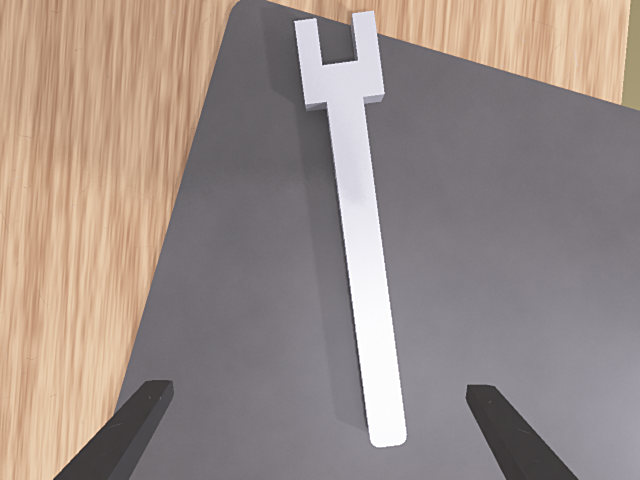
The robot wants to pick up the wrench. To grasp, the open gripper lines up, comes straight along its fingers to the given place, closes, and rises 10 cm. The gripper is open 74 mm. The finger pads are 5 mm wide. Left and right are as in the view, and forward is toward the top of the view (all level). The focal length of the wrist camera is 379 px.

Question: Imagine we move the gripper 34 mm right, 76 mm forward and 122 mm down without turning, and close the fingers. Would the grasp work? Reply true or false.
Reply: true

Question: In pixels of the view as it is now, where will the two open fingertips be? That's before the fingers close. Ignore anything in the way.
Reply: (315, 169) and (445, 171)
